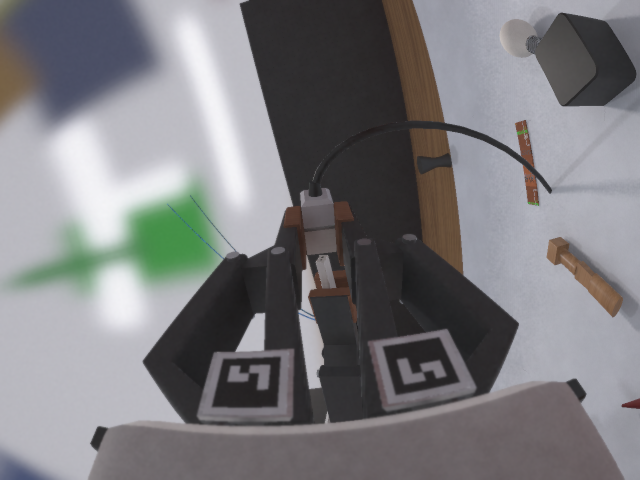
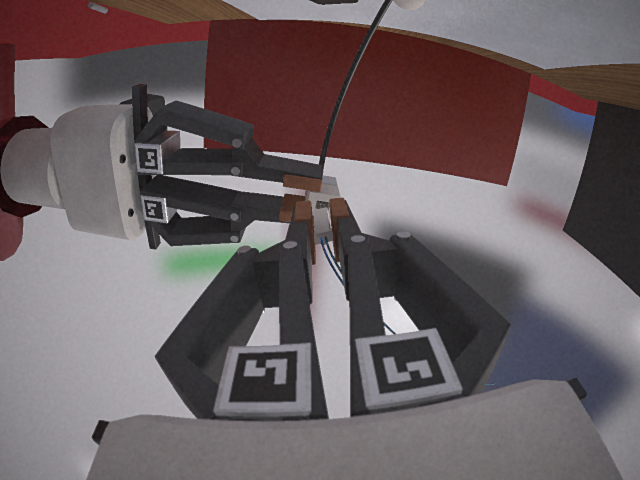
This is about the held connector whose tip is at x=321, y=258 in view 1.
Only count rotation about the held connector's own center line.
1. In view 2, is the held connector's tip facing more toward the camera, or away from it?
away

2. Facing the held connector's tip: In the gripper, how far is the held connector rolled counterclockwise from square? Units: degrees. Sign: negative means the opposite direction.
-8.9
